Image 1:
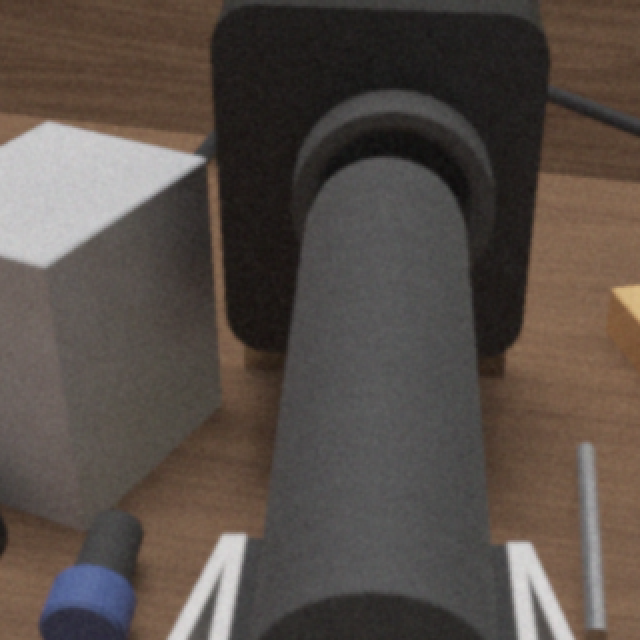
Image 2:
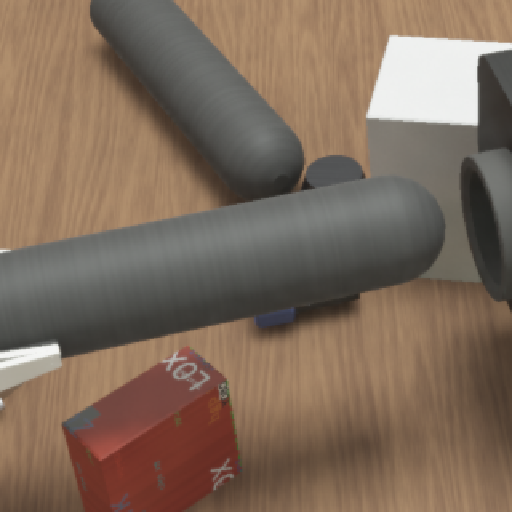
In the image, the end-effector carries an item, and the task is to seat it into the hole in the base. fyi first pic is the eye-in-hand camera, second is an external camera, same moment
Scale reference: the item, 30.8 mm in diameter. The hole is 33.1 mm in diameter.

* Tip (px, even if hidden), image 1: [386, 208]
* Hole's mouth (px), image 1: [393, 210]
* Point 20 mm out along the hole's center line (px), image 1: [392, 254]
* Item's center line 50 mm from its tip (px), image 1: [382, 333]
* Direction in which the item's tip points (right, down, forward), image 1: [0.00, -0.63, 0.78]
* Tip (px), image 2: [442, 219]
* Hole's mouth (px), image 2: [481, 229]
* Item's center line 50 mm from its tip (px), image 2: [265, 256]
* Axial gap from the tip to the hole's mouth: 11.1 mm
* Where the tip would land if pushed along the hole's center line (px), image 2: [480, 210]
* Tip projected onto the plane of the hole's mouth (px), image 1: [386, 184]
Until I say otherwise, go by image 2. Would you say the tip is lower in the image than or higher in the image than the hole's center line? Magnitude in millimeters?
Higher, 5.1 mm
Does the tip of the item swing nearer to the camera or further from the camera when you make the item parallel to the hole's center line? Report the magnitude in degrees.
0 degrees
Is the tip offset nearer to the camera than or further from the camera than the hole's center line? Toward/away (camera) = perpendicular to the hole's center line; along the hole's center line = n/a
Nearer
